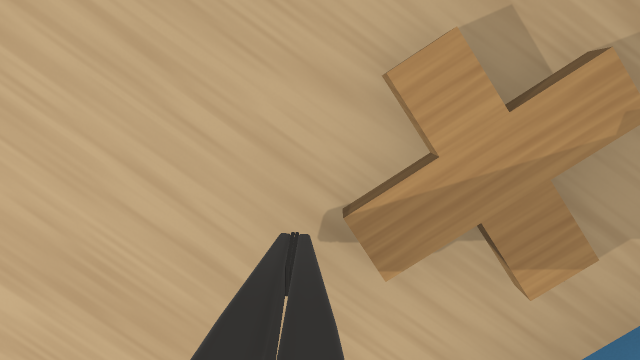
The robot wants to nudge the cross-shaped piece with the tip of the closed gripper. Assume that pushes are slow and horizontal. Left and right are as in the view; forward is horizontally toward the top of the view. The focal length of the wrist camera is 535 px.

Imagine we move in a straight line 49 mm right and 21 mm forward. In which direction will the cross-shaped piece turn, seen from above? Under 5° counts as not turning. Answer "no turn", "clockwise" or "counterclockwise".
no turn

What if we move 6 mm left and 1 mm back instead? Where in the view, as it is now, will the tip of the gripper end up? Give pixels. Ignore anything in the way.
(274, 249)
